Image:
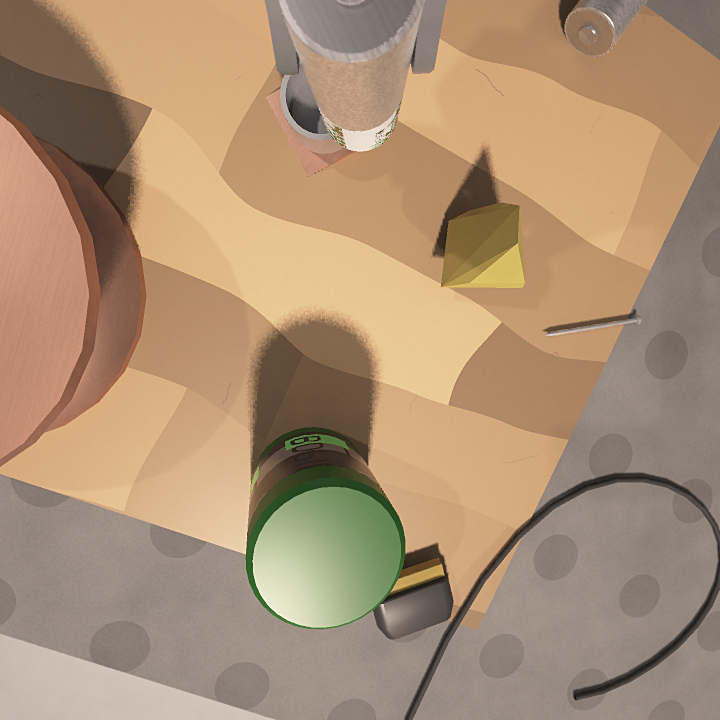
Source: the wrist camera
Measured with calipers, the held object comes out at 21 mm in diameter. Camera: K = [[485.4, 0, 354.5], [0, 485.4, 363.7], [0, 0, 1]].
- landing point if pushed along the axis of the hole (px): (358, 132)

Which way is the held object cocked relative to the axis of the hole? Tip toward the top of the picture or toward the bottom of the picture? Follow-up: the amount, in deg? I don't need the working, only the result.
up, 1°

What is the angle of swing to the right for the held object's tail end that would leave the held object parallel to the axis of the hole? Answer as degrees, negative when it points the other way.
2

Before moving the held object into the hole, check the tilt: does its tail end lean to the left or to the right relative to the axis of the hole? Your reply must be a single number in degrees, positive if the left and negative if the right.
2
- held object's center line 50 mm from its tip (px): (355, 36)
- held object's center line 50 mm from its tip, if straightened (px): (367, 30)

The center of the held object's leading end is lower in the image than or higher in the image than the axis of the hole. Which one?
lower
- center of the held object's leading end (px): (360, 110)
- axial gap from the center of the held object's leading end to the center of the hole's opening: 2.52 cm
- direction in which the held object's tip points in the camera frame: [0.03, -0.24, 0.97]
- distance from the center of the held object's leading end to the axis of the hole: 1.62 cm
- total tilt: 3°
